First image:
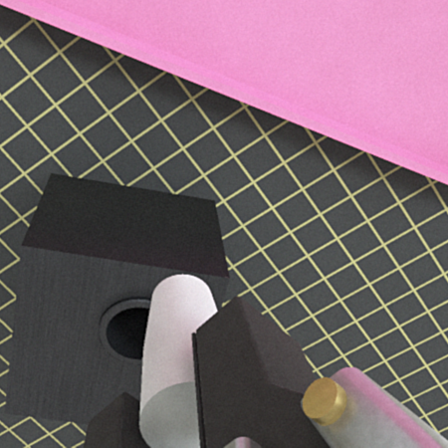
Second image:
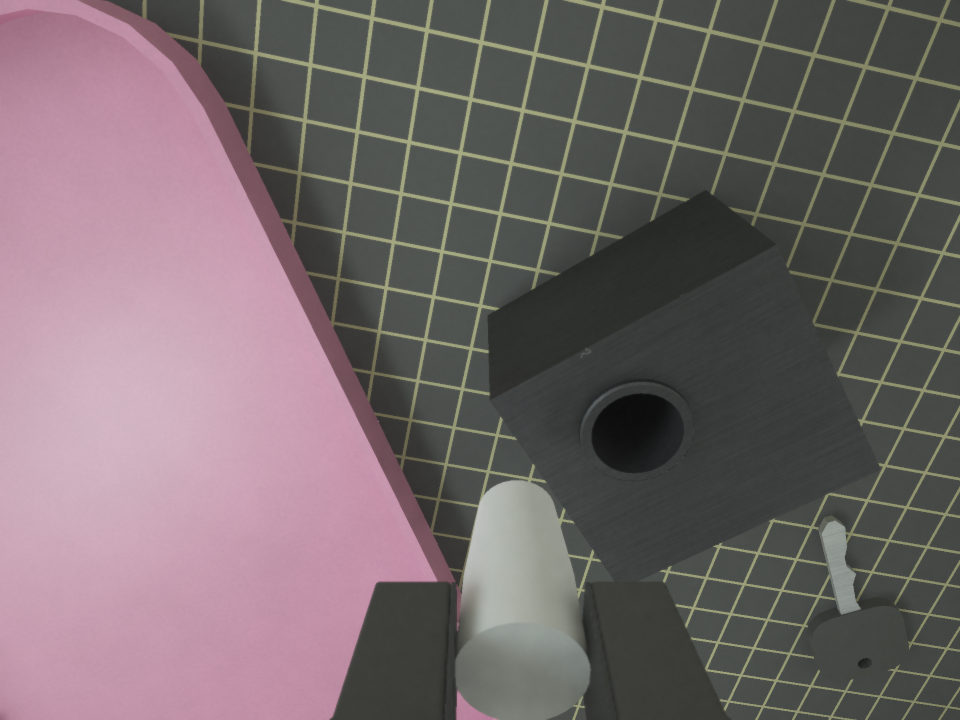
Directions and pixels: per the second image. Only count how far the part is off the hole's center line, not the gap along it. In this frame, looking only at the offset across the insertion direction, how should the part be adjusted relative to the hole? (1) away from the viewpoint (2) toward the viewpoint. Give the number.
2

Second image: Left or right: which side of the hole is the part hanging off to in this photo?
left

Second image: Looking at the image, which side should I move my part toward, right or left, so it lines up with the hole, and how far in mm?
Right, 23 mm
